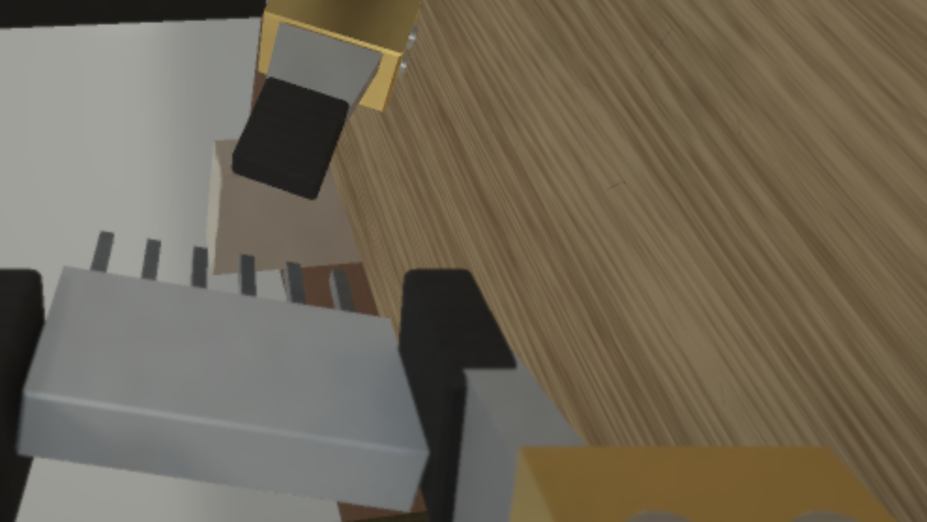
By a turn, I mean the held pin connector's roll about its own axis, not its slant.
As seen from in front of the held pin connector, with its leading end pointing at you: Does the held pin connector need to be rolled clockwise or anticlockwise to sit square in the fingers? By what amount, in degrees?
clockwise, 11 degrees
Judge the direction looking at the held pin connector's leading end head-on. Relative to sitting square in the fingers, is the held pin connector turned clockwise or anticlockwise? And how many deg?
anticlockwise, 11 degrees
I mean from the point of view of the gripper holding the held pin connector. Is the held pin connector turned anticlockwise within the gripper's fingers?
no
